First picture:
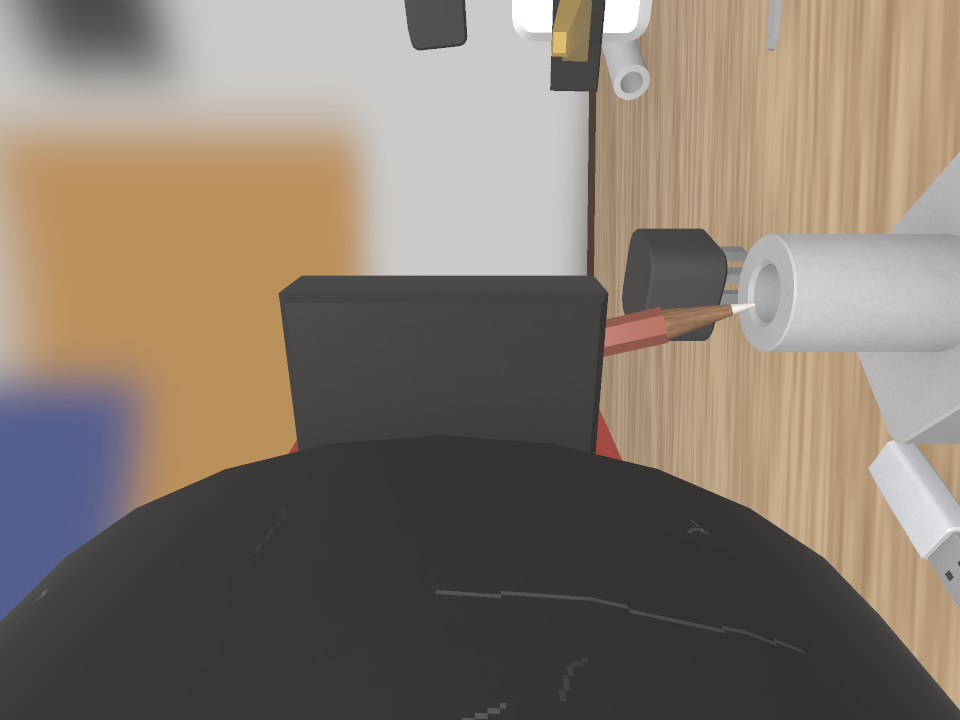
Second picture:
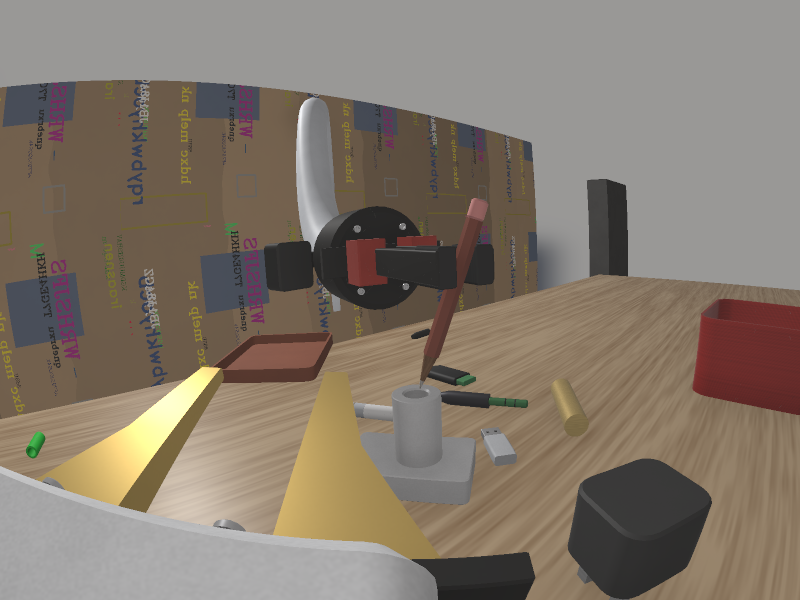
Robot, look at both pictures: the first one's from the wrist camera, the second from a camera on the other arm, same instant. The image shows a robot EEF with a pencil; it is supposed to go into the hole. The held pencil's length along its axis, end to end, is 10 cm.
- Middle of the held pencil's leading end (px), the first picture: [754, 304]
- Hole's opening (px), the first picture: [763, 293]
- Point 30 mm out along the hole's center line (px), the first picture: [625, 293]
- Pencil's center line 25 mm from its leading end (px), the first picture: [638, 330]
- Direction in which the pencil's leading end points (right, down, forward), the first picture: [0.94, -0.21, -0.26]
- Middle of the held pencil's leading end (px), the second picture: [419, 388]
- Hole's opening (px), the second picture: [416, 392]
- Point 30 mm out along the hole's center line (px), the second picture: [413, 336]
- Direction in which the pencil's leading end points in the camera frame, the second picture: [-0.29, 0.94, 0.19]
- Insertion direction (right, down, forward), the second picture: [0.05, 0.99, 0.16]
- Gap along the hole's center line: 1.8 mm
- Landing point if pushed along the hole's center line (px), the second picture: [419, 391]
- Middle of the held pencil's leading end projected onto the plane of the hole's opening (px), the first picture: [762, 304]

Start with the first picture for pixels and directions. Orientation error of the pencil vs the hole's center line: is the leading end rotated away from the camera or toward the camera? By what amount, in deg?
Toward, 14°

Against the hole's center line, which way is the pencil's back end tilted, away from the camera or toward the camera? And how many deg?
Away, 14°

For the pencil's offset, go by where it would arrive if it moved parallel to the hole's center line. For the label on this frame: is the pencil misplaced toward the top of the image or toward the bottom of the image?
Bottom

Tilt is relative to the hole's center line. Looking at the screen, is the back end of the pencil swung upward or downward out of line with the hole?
downward

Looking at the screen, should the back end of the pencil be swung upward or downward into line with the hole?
upward

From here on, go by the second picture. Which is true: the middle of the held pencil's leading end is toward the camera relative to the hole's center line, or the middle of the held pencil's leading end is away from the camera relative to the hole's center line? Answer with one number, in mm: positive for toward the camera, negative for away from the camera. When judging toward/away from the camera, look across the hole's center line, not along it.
-1.5

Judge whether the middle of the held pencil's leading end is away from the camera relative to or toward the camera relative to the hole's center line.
Away
